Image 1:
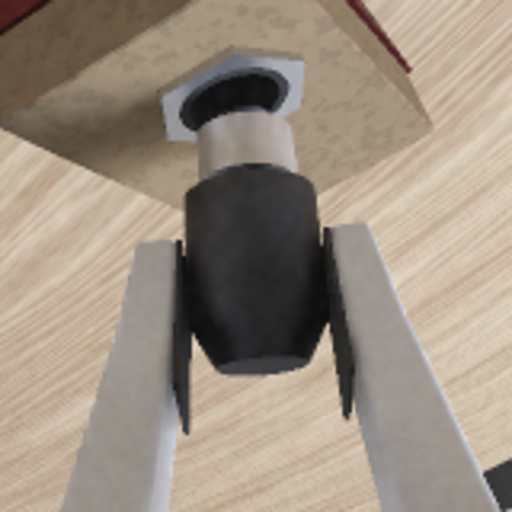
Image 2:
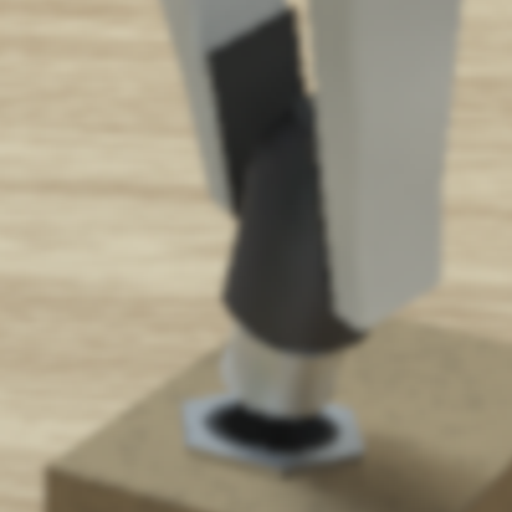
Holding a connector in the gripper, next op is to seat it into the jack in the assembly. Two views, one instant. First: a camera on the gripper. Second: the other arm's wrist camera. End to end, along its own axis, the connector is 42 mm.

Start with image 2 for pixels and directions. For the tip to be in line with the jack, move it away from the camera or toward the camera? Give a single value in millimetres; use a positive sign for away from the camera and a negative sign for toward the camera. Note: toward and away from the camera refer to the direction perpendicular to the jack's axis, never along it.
-0.1
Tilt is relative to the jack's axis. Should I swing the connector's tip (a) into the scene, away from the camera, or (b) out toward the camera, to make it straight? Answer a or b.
b
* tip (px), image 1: (243, 123)
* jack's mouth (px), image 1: (234, 102)
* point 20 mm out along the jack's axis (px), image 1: (269, 203)
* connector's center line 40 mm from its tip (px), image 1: (262, 356)
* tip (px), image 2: (273, 396)
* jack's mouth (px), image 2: (272, 426)
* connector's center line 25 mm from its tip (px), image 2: (315, 236)
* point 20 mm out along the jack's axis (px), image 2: (284, 289)
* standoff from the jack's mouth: 4.4 mm
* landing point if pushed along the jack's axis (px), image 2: (271, 425)
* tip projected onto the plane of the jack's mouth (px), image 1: (236, 102)
